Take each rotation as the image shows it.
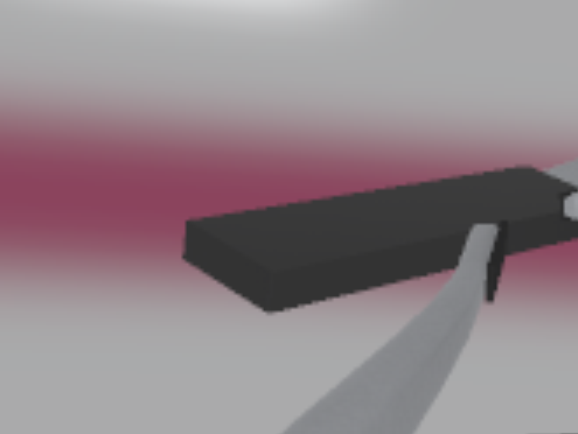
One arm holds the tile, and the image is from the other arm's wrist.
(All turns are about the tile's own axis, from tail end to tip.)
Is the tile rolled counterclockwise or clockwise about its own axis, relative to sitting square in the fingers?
Clockwise
